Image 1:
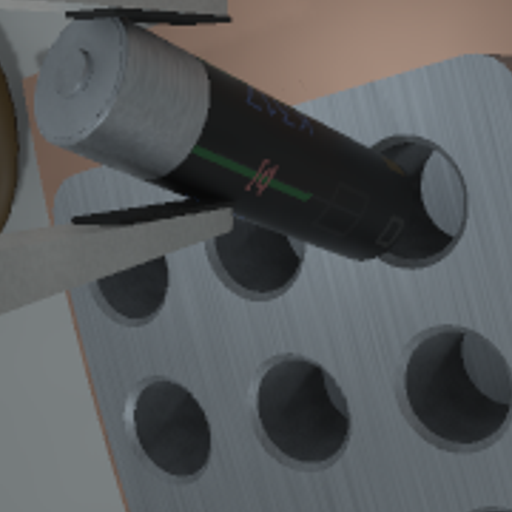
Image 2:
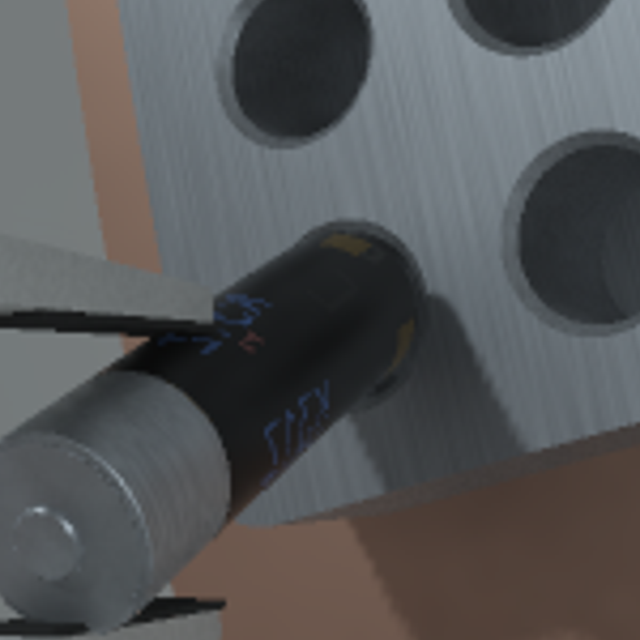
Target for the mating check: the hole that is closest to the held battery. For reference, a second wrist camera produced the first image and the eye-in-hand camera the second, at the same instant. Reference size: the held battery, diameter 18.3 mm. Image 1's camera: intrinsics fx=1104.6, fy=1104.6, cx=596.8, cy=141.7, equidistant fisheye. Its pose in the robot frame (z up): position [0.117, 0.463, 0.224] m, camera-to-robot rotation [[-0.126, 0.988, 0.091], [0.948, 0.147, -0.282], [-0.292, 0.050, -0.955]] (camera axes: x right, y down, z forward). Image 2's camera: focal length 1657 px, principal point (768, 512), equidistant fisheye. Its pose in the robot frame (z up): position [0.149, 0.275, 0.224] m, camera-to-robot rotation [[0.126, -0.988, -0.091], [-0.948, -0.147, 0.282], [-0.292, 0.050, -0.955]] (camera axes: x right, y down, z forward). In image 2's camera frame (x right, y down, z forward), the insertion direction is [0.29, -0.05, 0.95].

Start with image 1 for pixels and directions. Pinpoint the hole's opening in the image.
(406, 202)
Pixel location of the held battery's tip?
(369, 208)
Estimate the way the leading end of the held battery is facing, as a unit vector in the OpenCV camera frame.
[0.40, 0.30, 0.87]
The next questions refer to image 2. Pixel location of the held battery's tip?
(344, 307)
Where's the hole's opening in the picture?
(343, 316)
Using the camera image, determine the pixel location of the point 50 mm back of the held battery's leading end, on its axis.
(137, 470)
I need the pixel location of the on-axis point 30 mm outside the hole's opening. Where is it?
(193, 301)
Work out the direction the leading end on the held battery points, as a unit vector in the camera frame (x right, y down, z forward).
[0.14, -0.39, 0.91]
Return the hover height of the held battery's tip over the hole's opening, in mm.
6.3 mm
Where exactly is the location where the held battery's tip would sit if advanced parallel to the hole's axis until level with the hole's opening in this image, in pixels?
(372, 310)
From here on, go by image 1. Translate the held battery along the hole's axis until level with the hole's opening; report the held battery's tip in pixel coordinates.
(386, 204)
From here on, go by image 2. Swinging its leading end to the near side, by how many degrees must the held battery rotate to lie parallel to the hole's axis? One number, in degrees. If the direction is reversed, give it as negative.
11
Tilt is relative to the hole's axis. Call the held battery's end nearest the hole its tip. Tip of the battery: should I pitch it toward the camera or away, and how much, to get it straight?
Toward, 11°
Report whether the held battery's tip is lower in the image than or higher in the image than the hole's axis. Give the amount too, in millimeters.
Higher, 1.1 mm
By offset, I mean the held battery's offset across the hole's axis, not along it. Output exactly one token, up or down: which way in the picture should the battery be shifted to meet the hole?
down
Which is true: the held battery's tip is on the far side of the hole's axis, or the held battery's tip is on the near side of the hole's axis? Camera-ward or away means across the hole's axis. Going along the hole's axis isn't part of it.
Near side
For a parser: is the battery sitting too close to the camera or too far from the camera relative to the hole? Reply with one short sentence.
It is too close to the camera.
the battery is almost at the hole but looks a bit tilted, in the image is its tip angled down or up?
its tip is angled up.
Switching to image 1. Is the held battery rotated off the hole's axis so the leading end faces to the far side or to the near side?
Near side
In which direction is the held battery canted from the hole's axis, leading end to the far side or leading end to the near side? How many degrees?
Near side, 3°
